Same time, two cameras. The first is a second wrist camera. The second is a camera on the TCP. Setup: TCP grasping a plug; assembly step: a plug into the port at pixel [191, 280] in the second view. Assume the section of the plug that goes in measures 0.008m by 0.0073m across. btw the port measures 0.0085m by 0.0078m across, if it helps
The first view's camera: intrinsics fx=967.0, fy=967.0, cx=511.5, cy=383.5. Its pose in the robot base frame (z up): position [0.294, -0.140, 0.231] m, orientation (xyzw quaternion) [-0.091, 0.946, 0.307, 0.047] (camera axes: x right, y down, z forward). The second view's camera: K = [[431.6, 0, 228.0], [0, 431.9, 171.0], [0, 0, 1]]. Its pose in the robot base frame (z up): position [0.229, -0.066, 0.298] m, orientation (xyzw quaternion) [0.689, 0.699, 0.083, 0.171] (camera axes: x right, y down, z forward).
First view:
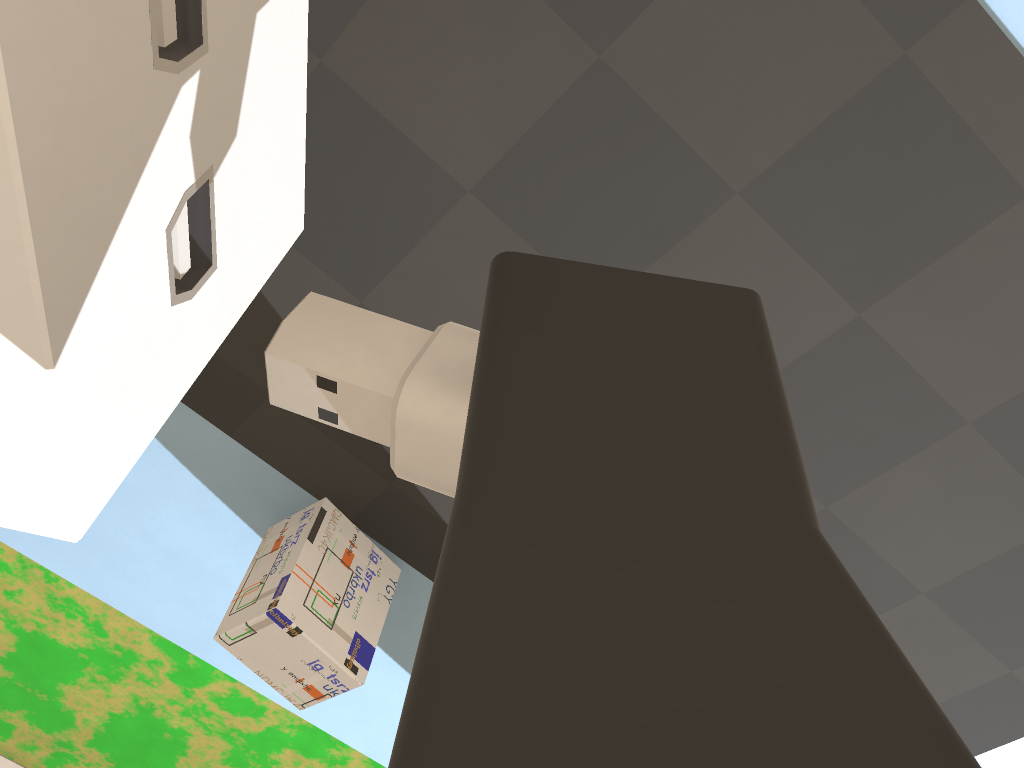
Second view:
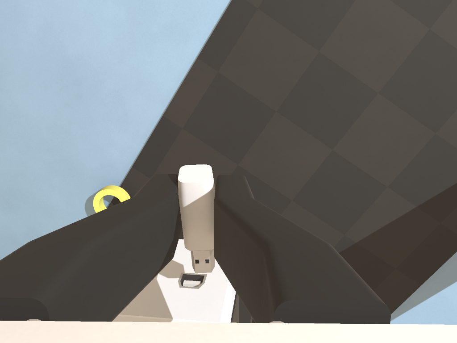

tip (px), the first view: [288, 352]
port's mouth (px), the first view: [192, 242]
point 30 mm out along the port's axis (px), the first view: [540, 313]
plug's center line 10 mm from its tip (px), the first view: [396, 389]
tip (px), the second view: [203, 265]
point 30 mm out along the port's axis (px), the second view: [188, 208]
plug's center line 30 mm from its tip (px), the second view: [197, 198]
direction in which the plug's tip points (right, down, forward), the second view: [0.04, 0.84, 0.54]
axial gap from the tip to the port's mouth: 10.0 mm
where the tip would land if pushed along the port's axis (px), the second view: [204, 289]
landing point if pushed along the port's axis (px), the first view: [173, 328]

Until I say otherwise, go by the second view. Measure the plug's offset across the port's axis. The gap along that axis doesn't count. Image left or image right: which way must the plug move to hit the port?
Image left

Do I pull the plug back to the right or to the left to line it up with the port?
left

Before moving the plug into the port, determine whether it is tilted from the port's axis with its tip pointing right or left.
right

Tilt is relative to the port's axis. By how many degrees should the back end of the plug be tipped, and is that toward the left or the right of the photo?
3°, toward the right.

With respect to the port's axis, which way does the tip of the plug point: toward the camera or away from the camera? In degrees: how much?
away, 12°

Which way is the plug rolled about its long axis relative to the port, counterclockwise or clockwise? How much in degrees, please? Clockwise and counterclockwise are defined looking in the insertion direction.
counterclockwise, 7°

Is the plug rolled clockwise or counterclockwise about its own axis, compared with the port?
counterclockwise

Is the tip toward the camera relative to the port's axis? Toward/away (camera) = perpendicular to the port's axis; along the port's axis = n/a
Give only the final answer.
yes

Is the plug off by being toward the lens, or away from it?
Toward the lens, 5.8 mm.

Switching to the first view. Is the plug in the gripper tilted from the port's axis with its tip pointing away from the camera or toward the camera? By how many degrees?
away, 10°

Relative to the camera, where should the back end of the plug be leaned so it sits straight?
Away from the camera

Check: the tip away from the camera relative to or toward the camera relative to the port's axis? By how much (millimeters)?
toward, 0.6 mm

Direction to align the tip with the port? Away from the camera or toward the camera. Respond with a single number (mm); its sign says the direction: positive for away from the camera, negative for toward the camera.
+0.6
